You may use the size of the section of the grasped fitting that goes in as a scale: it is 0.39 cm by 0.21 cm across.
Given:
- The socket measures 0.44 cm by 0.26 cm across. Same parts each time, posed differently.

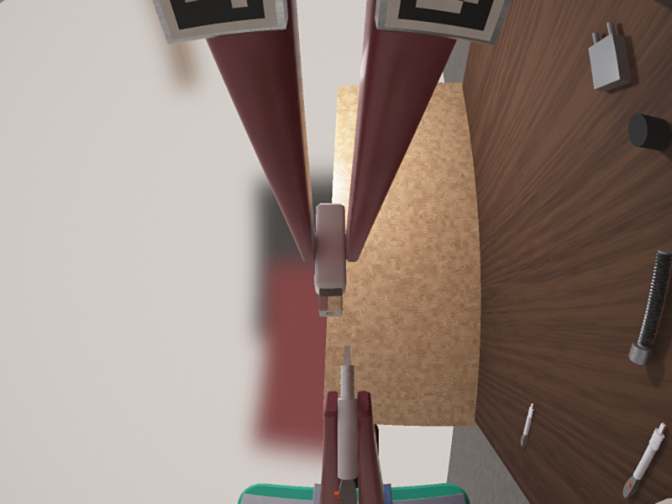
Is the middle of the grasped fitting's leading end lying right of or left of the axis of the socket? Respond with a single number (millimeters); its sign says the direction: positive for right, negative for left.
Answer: 6
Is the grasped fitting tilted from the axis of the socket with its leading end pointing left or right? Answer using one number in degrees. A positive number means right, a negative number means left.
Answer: 0
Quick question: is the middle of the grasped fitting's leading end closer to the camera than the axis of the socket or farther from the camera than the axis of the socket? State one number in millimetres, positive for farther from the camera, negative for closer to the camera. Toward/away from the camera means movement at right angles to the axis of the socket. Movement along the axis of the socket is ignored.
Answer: 0
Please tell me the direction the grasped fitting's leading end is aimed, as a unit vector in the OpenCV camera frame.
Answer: [0.00, -0.94, 0.35]

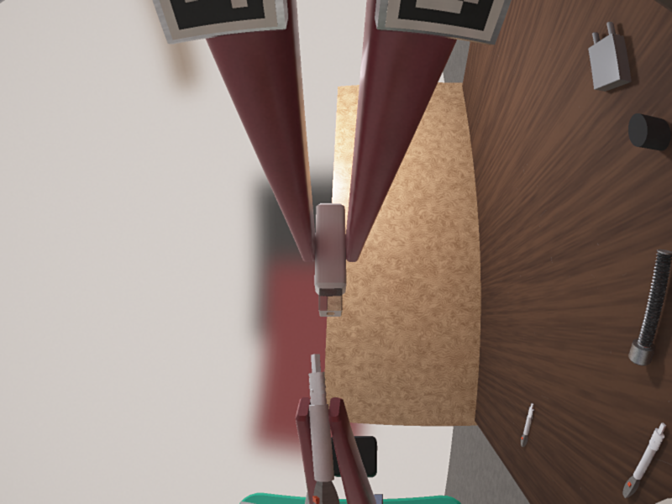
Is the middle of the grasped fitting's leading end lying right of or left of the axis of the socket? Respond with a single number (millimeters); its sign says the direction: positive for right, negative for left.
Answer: -5
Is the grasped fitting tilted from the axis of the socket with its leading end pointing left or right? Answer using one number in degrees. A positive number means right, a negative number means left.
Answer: -4
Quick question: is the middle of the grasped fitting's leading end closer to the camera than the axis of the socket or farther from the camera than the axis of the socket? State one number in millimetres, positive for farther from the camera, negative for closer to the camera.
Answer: 7
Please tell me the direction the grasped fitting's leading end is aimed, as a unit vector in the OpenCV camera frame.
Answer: [-0.07, -0.91, 0.40]
